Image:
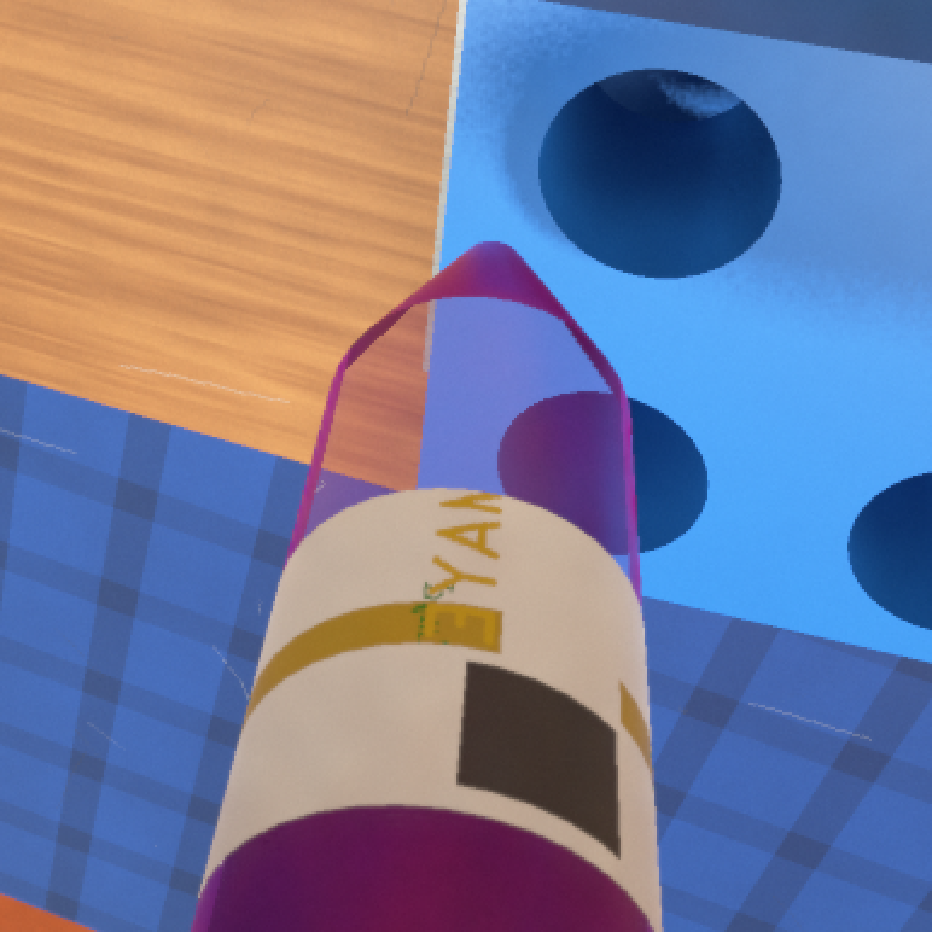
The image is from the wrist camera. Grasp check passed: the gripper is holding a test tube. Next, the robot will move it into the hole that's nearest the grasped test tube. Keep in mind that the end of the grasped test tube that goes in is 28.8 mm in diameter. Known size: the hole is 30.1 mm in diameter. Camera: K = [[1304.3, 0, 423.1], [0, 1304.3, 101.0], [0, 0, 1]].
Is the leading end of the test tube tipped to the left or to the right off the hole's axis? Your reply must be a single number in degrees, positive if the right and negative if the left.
-6.9

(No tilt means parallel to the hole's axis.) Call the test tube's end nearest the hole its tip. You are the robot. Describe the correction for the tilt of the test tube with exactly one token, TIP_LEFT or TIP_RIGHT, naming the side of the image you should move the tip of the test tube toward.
TIP_RIGHT

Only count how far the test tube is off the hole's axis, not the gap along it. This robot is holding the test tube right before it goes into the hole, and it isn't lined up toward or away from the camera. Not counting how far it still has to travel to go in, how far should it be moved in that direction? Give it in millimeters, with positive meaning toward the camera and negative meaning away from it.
+3.0 mm

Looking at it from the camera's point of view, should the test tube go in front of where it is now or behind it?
front

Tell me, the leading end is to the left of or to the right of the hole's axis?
Left

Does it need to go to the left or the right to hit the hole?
right

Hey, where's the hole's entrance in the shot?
[657, 177]

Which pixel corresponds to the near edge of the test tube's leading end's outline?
[497, 241]

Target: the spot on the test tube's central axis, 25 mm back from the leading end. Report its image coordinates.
[478, 415]

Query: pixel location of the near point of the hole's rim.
[684, 72]

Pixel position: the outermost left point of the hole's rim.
[540, 151]

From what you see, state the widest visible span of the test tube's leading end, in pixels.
64

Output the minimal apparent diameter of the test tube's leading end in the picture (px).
53

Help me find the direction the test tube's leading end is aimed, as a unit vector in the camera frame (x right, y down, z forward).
[0.10, -0.45, 0.89]

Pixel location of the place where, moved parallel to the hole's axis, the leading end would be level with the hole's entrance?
[524, 168]

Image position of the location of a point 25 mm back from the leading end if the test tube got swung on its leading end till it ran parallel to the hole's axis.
[447, 411]
